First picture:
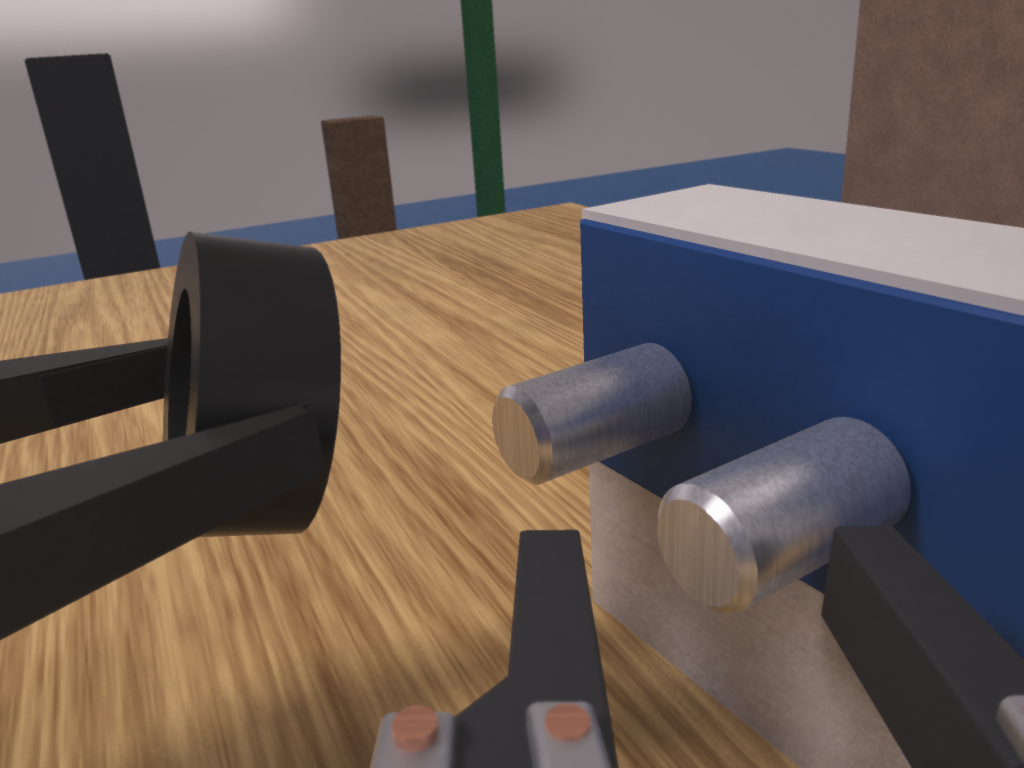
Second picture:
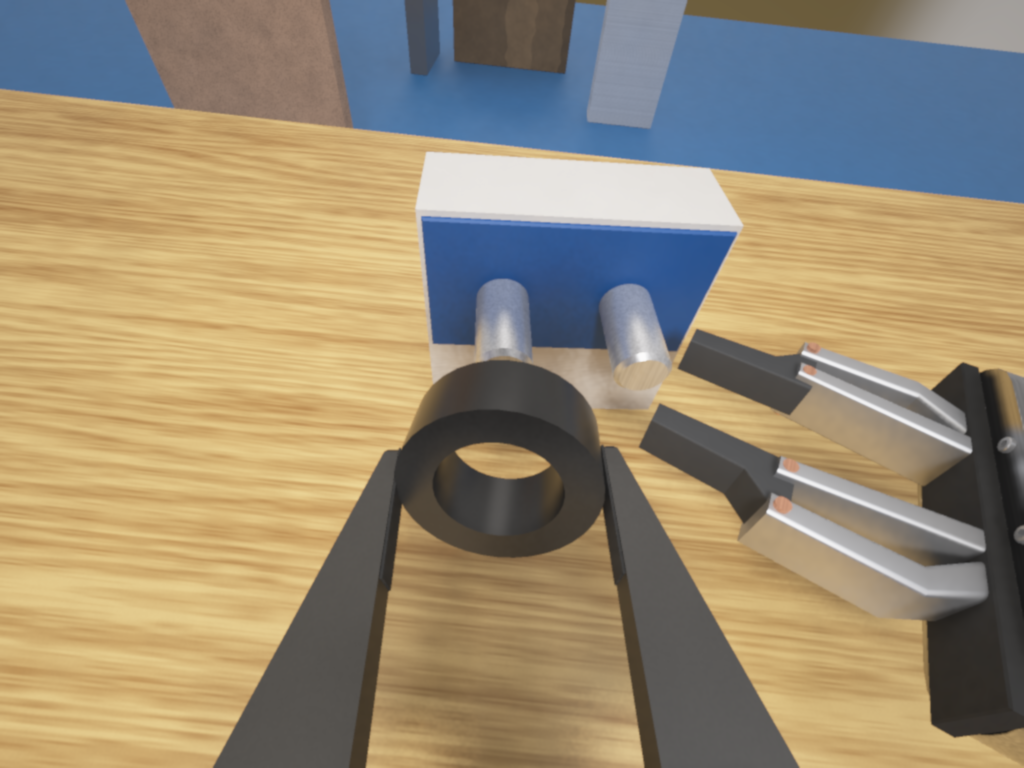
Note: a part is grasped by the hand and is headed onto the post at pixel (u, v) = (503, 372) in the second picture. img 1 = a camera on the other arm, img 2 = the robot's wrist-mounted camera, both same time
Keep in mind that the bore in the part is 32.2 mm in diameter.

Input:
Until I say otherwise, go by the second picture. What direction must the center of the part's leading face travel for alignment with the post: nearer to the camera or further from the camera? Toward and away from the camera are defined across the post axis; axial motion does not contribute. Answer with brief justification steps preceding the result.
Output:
The second picture: leading end at [506, 437], post at [503, 372]
The first picture: leading end at [300, 389], post at [514, 438]
Let g be the gap along the axis, d the offset away from the second picture's camera, and s the offset to the right in the second picture
s ≈ 0.3 mm
In the second picture it looks 18.2 mm out along the axis: 0.77 g + 0.64 d = 18.2
In the first picture it looks -20.9 mm across the axis (down is positive): 0.89 d + 0.45 s = -20.9
Solving: g = 43.3 mm, d = -23.6 mm
Final answer: Further
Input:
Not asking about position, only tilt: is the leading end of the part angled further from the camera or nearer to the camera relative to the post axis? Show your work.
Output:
If it were straight, the part would be seen about 58° from end-on
It's seen about 41° from end-on
Its tail end leans 58 - 41 = 17° nearer to the camera, so its leading end points further from the camera
Final answer: Further
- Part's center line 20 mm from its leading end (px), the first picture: [181, 384]
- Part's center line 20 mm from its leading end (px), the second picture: [498, 491]
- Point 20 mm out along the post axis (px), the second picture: [504, 415]
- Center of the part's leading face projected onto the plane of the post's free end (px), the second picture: [503, 327]
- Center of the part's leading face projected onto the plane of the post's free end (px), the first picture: [504, 334]
